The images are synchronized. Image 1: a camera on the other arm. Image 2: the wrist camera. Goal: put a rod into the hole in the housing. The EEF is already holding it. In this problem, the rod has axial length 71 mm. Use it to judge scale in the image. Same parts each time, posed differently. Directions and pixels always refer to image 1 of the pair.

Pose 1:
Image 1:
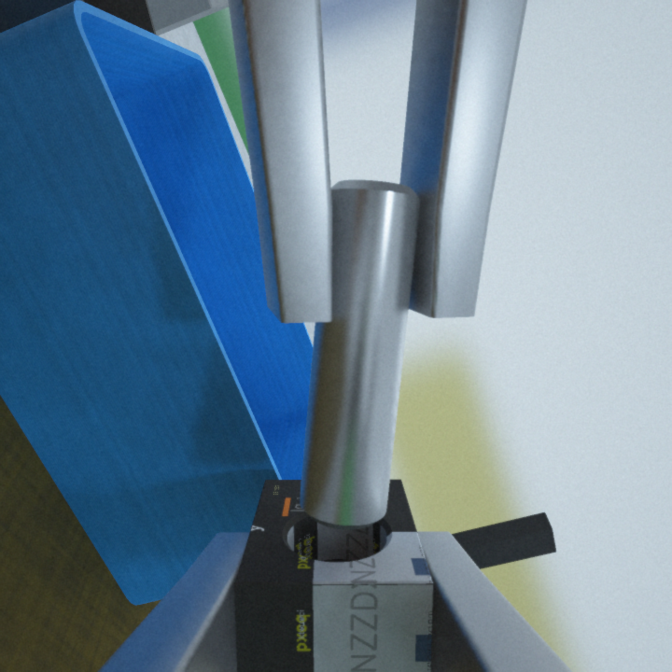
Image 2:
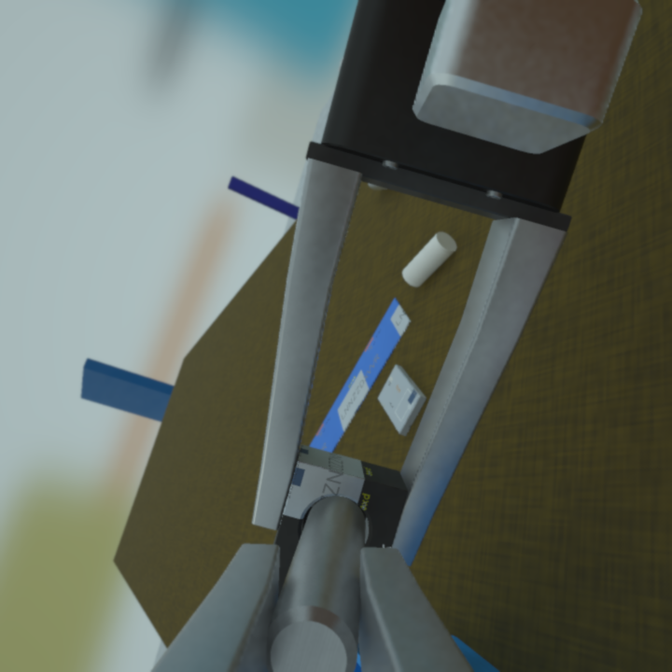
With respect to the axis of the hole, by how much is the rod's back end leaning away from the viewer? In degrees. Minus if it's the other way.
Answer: 1

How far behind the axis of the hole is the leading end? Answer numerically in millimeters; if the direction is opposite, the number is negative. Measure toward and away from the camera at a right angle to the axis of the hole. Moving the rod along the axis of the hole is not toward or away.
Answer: -5.5
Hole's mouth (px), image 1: x=337, y=531
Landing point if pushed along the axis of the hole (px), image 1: x=342, y=543

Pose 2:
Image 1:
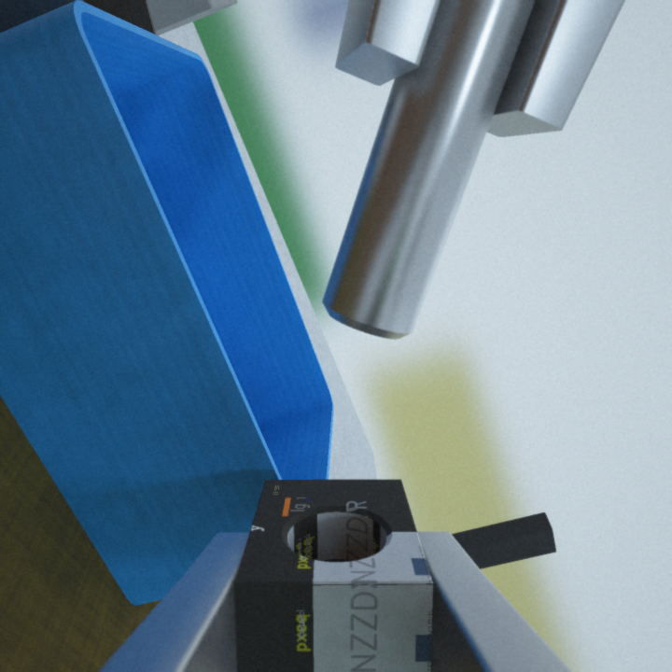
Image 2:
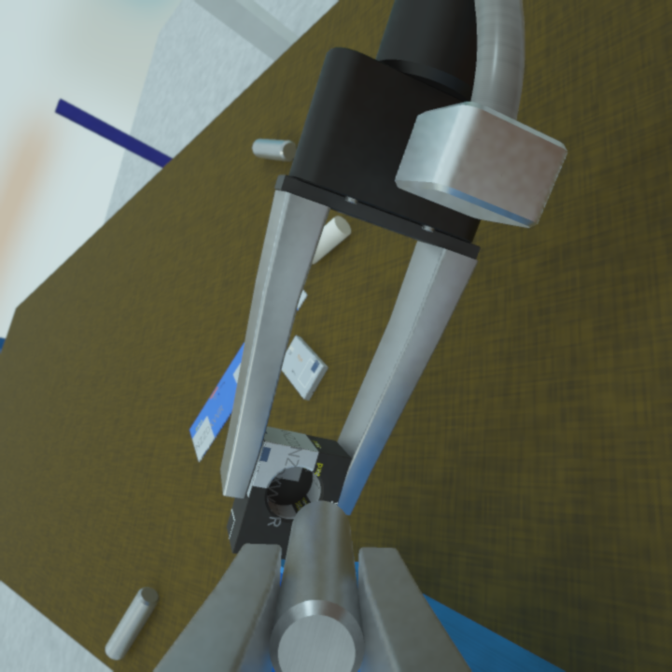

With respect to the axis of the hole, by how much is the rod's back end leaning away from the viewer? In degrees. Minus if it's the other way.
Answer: -4

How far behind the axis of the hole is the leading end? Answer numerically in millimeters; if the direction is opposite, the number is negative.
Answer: -9.5
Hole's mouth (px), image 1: x=337, y=531
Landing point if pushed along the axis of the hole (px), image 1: x=363, y=553

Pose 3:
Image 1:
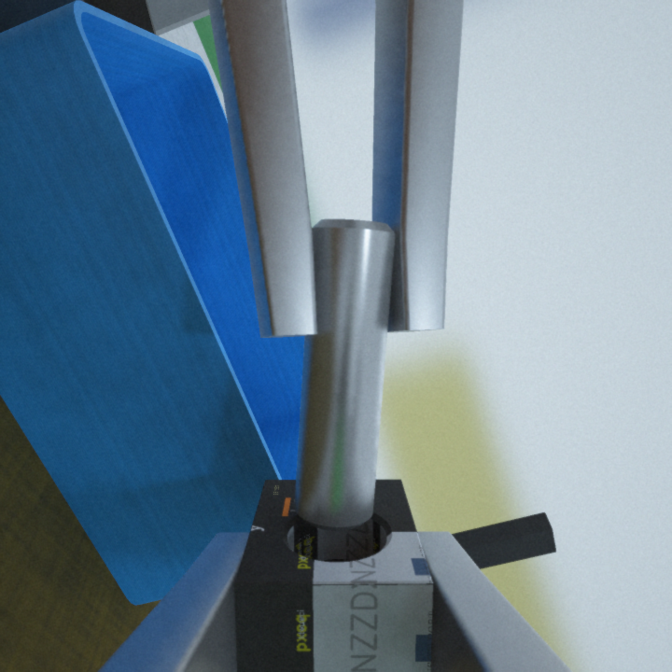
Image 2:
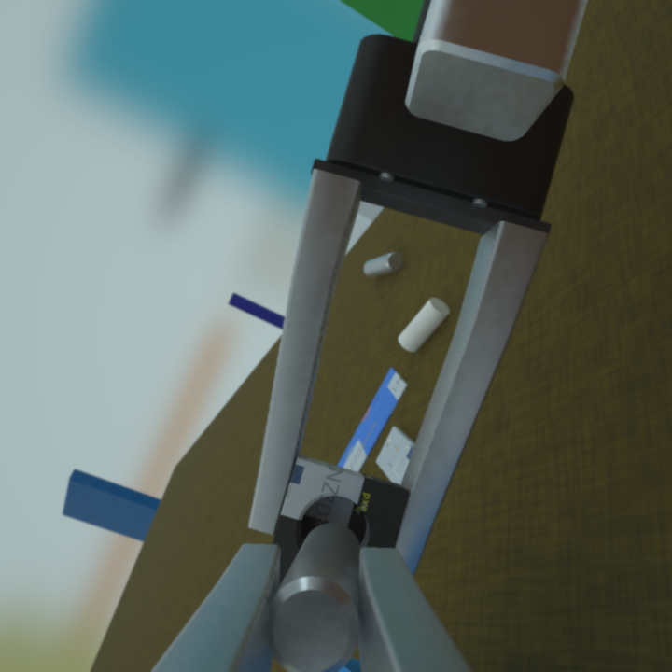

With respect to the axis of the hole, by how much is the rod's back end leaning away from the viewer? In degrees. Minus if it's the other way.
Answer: 1

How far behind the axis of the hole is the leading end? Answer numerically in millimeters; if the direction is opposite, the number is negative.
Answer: 6.1
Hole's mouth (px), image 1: x=337, y=531
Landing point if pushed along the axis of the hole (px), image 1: x=333, y=518

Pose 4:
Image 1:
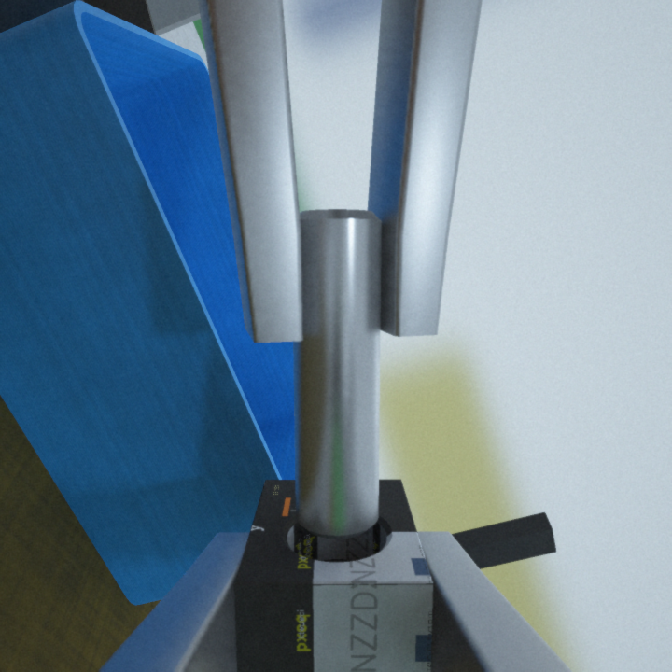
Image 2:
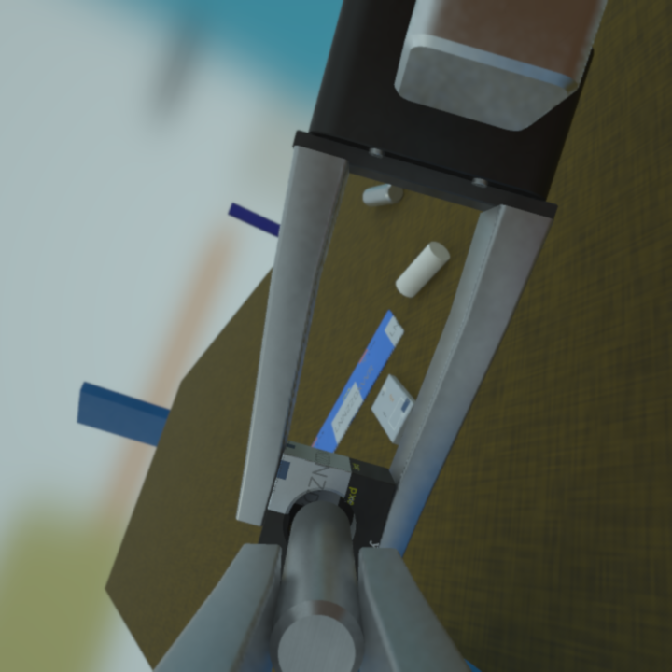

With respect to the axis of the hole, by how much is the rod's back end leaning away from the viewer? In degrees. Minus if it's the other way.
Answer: 0

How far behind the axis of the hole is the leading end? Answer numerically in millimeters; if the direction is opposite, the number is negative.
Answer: 0.0
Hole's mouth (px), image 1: x=337, y=531
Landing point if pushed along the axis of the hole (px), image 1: x=337, y=531

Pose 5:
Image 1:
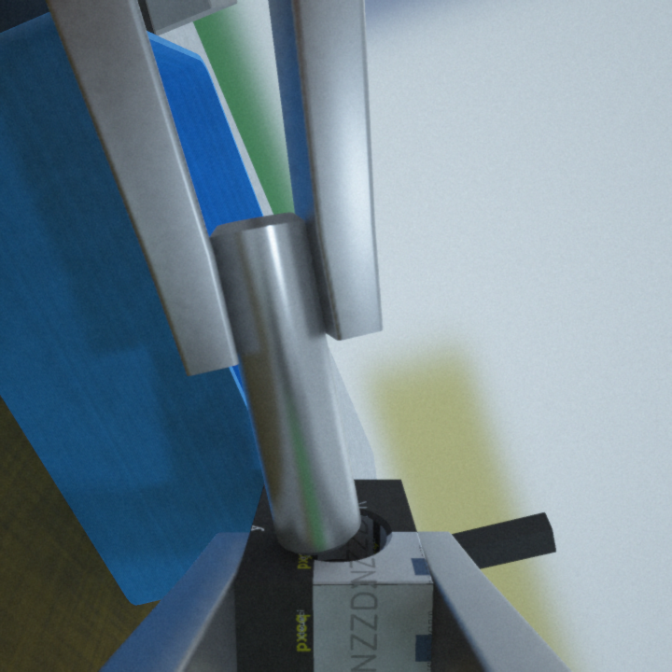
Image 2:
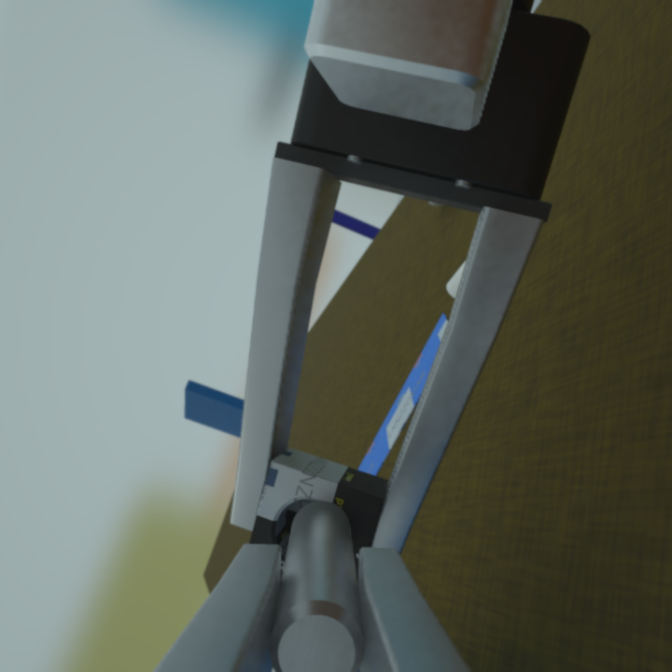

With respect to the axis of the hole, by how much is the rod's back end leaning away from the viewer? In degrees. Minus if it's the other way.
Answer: -3

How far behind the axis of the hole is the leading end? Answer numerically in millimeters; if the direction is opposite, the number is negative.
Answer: -4.2
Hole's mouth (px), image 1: x=337, y=531
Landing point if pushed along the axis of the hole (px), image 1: x=320, y=540

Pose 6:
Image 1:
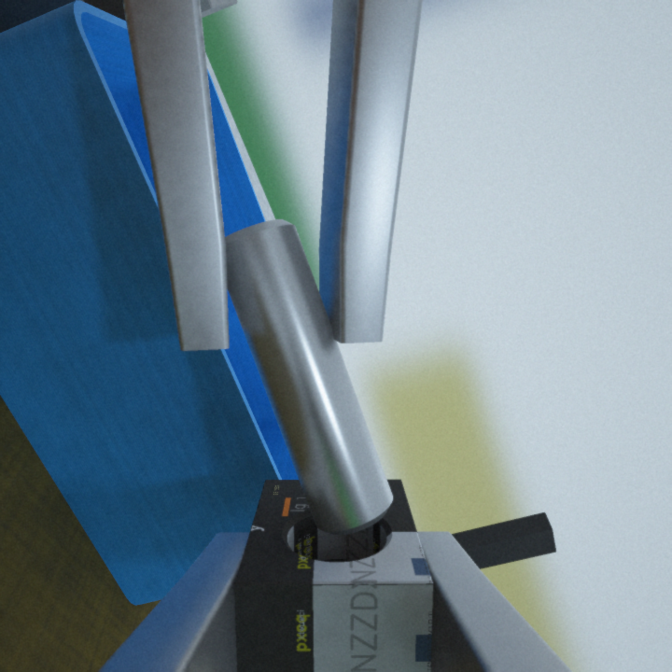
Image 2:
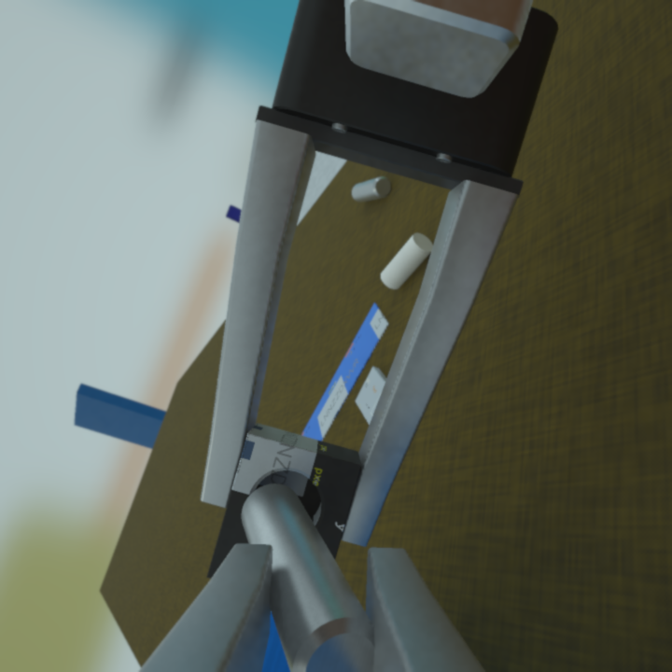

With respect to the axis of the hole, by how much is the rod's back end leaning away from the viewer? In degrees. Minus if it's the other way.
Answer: 4

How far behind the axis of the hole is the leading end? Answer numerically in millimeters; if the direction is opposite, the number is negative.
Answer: 1.5
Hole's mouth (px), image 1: x=337, y=531
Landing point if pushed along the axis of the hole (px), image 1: x=356, y=528
